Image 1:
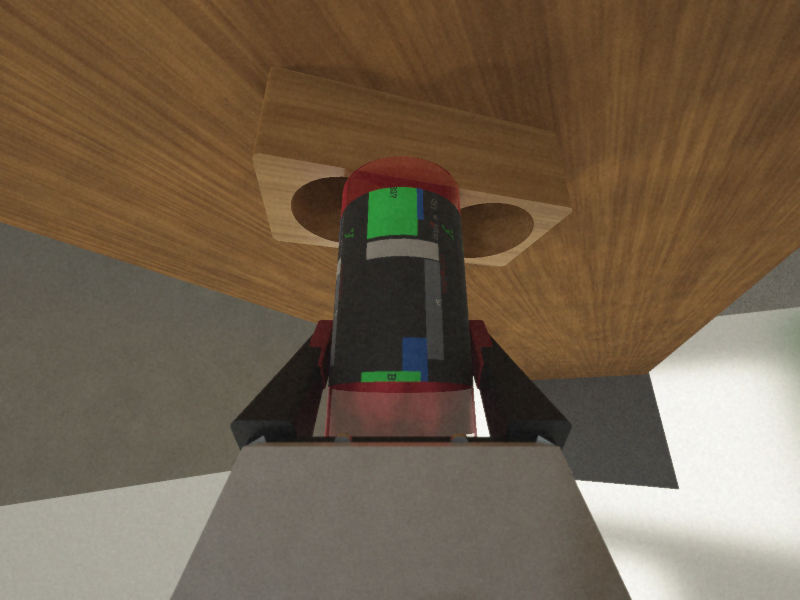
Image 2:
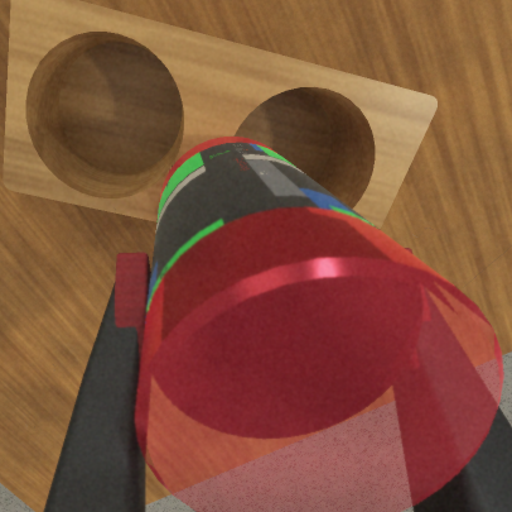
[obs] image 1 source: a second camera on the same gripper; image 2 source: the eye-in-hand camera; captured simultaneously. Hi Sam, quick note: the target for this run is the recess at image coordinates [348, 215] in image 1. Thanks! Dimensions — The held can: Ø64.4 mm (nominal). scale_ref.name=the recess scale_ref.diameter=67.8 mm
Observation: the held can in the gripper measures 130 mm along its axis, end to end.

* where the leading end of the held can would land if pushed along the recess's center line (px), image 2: [227, 206]
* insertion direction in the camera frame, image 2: [-0.01, -0.42, 0.91]
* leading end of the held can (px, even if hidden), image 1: [401, 197]
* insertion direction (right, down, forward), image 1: [0.00, -0.94, 0.33]
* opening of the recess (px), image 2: [299, 168]
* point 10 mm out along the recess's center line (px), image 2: [306, 173]
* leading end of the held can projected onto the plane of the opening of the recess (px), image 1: [401, 197]
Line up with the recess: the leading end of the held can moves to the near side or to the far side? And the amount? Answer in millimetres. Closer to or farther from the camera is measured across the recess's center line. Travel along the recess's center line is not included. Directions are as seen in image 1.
20.7 mm to the far side
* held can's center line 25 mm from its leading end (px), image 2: [234, 224]
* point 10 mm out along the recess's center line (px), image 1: [347, 230]
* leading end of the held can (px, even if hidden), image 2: [227, 206]
